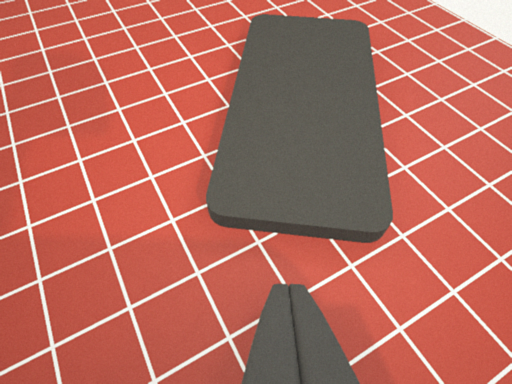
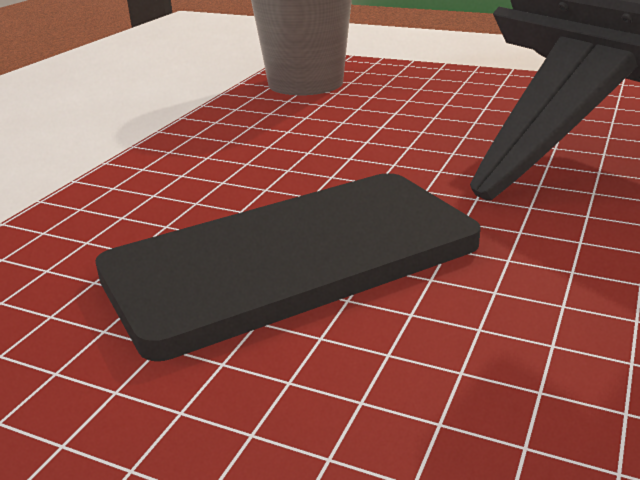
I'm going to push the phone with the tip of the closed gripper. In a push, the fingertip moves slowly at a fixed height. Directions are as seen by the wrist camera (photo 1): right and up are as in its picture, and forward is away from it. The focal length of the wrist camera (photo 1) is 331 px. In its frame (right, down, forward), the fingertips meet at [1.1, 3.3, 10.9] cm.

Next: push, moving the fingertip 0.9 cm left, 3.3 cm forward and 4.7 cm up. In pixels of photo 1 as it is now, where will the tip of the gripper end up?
[259, 158]

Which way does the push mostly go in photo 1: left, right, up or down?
up

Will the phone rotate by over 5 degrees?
Yes
